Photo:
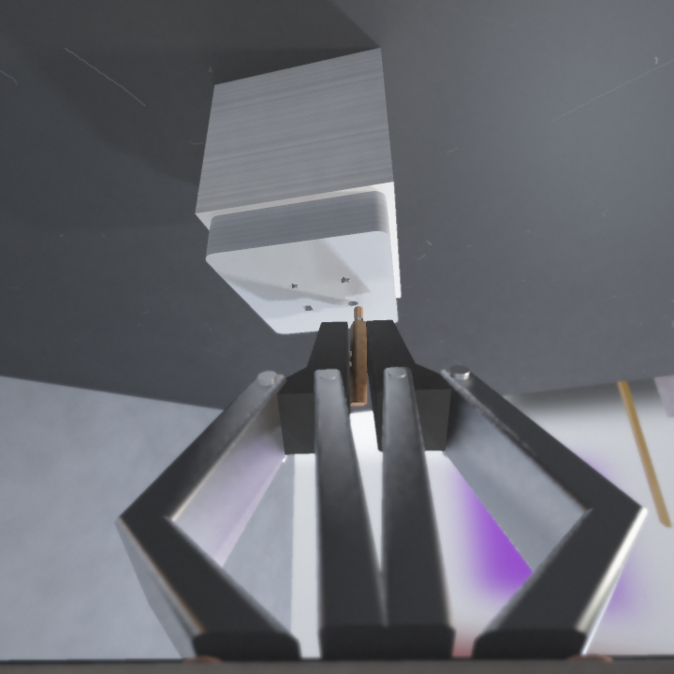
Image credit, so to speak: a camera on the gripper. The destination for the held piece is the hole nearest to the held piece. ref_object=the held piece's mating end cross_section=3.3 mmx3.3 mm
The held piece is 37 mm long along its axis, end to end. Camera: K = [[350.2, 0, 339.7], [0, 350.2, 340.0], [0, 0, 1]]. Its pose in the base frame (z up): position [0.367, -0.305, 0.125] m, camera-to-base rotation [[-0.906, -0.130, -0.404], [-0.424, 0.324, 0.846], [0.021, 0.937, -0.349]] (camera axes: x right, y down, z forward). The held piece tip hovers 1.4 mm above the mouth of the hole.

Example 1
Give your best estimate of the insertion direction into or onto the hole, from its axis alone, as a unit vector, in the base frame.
[0.00, 0.00, -1.00]

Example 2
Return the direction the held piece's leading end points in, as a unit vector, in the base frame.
[-0.02, -0.06, -1.00]

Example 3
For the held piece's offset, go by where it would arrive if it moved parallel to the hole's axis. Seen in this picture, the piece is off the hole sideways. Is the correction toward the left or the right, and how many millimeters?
Toward the left, 2.2 mm

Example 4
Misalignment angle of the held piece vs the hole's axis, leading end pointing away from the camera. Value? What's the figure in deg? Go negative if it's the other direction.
-2

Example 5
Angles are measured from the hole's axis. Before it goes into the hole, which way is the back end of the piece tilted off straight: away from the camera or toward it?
The back end is tilted 2° away from the camera.

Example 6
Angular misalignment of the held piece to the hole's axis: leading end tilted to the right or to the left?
right

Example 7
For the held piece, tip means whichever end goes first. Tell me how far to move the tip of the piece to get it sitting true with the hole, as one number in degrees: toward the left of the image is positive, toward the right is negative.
3°

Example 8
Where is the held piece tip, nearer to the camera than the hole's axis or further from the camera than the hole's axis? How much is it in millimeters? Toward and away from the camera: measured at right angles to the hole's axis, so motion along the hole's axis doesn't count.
further, 1.1 mm

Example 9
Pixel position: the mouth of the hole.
[352, 303]

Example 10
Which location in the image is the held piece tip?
[358, 307]

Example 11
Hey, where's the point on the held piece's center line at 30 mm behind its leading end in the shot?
[358, 385]

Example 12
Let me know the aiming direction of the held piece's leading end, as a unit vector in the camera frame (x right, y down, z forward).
[0.02, -0.95, 0.31]

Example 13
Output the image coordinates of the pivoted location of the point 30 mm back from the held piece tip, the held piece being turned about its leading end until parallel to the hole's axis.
[362, 384]

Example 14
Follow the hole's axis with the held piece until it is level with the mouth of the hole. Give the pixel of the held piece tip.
[358, 304]
